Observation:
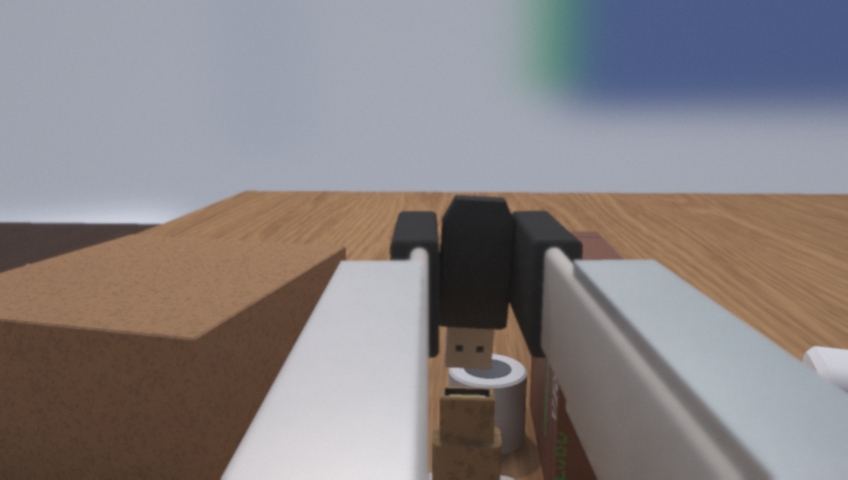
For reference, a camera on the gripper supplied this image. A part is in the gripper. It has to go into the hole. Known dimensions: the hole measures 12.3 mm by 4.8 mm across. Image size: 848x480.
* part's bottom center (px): (467, 365)
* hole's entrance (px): (467, 392)
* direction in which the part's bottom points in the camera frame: [-0.05, 0.96, 0.26]
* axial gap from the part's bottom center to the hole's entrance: 10 mm
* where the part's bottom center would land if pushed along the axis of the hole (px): (467, 399)
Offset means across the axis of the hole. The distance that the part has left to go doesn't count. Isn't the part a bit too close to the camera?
Yes
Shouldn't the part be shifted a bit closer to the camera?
No
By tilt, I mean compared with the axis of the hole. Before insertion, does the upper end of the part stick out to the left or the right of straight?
right
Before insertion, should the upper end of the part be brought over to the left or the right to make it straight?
left
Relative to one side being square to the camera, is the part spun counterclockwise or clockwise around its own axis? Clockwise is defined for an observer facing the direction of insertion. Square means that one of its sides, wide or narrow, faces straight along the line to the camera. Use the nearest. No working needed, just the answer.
counterclockwise
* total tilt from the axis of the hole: 4°
